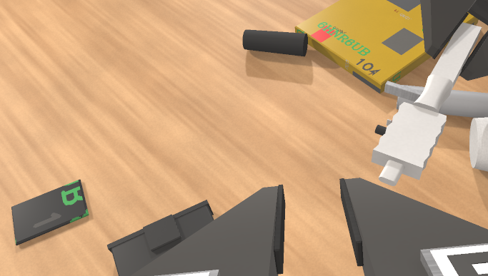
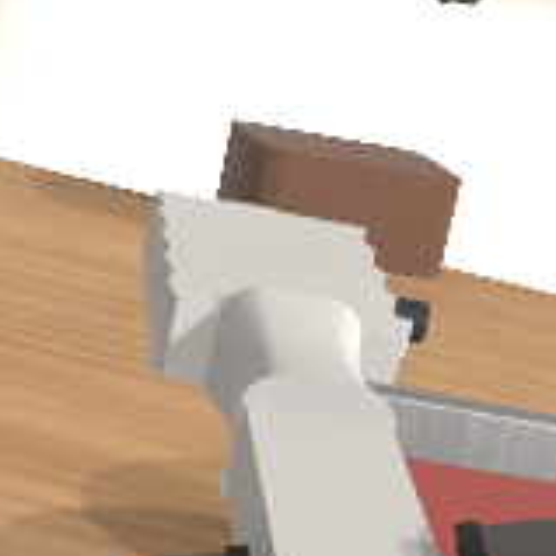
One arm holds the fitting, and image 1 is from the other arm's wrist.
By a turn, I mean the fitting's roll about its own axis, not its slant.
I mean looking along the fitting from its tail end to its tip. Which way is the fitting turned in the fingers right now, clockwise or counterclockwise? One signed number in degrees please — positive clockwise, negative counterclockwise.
18
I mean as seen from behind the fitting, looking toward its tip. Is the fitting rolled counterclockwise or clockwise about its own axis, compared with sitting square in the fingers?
Clockwise
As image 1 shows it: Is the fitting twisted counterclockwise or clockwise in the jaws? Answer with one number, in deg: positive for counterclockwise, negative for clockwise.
18
